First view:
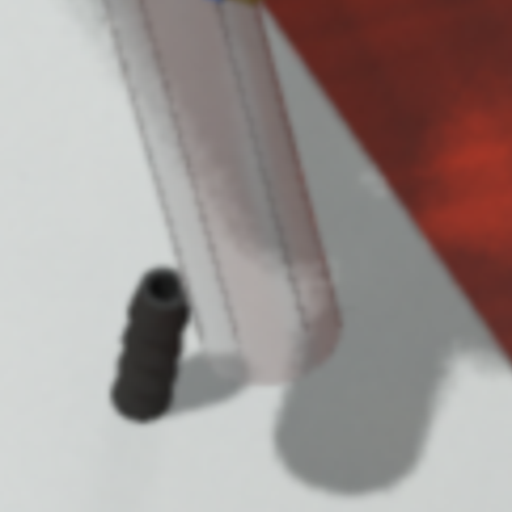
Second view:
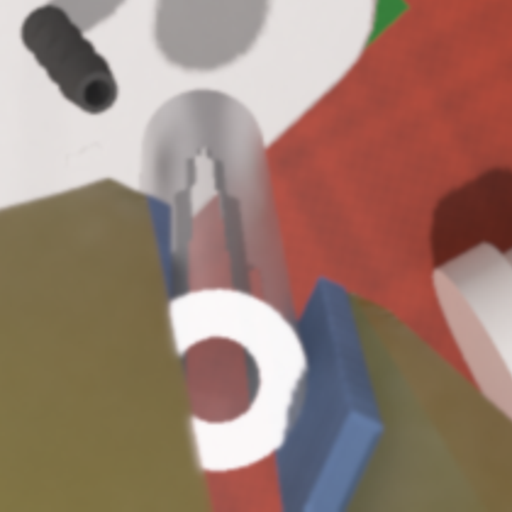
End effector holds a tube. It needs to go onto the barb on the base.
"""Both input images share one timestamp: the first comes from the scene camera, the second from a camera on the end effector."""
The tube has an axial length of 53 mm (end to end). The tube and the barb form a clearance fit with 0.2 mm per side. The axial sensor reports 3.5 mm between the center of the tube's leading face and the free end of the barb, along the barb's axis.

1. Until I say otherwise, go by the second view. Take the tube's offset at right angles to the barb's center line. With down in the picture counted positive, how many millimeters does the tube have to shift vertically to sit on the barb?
-5.0 mm

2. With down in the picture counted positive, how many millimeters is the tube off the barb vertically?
5.0 mm

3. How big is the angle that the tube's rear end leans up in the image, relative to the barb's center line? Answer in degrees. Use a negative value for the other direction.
9

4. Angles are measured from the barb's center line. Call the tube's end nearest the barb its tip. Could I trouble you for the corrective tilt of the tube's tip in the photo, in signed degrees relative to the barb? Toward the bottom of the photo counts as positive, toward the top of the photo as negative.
-9°

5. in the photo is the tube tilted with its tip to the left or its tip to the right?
right

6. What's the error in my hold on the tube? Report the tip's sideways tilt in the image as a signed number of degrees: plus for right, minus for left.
19°
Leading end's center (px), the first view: [272, 336]
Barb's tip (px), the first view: [164, 287]
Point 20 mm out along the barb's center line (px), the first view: [195, 144]
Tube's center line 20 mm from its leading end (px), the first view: [221, 153]
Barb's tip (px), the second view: [97, 93]
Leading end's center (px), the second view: [202, 149]
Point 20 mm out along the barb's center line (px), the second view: [173, 187]
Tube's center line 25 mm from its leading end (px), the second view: [208, 237]
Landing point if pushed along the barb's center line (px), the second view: [189, 134]
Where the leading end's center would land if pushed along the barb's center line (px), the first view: [266, 360]
